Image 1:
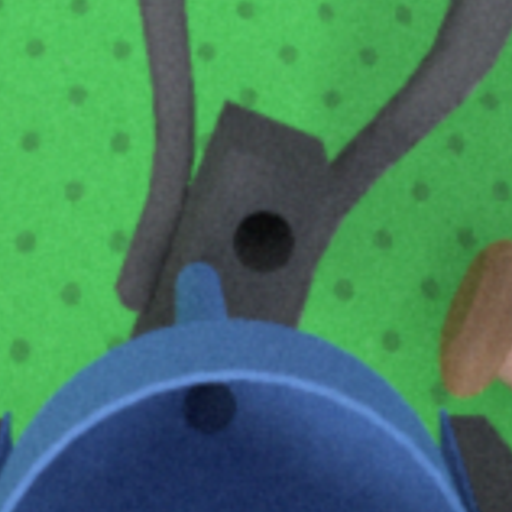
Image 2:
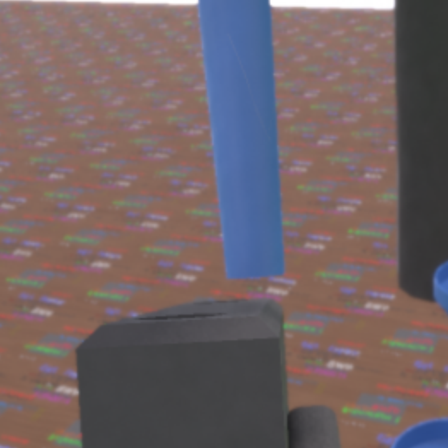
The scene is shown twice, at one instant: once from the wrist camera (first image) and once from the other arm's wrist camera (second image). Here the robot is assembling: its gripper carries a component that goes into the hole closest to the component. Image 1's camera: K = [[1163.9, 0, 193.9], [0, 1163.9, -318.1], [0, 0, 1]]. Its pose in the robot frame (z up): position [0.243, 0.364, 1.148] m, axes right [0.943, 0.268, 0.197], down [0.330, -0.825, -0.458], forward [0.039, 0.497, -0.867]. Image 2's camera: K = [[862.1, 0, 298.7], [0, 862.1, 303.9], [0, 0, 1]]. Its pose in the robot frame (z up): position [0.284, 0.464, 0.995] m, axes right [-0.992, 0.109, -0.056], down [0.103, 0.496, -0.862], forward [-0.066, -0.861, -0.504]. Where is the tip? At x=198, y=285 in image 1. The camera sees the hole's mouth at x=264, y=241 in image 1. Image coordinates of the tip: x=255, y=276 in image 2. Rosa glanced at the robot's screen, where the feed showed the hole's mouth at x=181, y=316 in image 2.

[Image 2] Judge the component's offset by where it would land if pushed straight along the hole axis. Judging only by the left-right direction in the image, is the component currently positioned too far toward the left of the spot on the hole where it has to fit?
No
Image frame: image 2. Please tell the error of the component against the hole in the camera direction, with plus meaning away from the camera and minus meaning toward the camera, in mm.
+7.9 mm
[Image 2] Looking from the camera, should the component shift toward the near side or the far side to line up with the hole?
Near side
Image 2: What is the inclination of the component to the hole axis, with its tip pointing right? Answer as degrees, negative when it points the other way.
+1
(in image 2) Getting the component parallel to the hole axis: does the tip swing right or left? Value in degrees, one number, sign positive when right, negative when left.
-1
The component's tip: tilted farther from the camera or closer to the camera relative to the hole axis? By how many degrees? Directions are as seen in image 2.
farther, 2°
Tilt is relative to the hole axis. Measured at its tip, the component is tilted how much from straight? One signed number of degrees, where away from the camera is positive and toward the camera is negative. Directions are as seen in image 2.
+2°
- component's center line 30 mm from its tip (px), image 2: x=234, y=11
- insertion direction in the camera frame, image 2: [0.06, 1.00, 0.03]
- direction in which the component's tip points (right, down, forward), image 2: [0.08, 0.99, 0.08]
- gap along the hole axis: 3.8 mm
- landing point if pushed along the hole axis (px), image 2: x=257, y=309
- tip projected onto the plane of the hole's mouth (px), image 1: x=198, y=273
